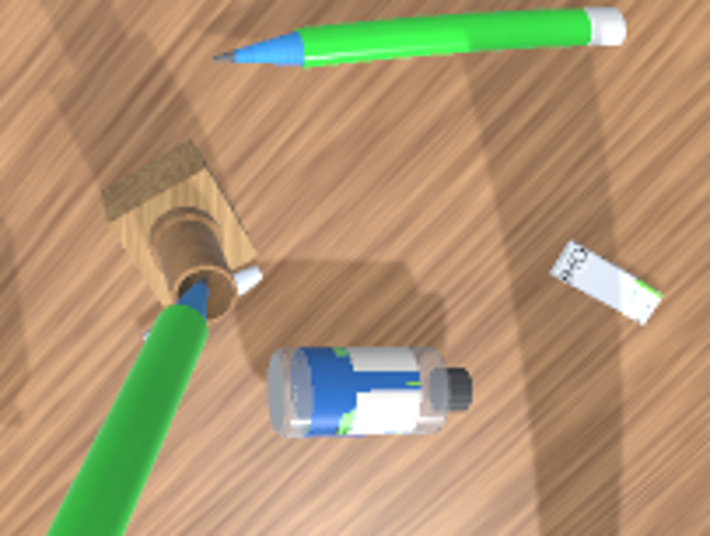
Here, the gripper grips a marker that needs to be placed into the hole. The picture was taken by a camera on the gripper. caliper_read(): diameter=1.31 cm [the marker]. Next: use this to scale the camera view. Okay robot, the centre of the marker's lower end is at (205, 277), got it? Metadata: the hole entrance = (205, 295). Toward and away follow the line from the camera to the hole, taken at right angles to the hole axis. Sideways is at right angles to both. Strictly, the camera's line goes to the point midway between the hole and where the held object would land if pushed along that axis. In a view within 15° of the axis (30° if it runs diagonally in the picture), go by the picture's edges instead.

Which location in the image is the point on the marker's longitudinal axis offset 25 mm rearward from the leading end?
(185, 322)
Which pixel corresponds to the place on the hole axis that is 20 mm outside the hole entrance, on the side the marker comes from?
(217, 329)
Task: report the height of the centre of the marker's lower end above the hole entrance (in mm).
10.8 mm
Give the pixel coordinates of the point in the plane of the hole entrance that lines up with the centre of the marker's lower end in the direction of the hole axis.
(199, 260)
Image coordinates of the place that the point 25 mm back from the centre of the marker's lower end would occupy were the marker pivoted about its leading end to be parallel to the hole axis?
(222, 321)
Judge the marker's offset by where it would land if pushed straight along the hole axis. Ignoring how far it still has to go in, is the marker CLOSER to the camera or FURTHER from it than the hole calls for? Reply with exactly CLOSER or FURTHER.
CLOSER
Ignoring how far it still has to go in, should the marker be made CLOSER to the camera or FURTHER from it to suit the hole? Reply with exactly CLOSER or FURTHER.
FURTHER
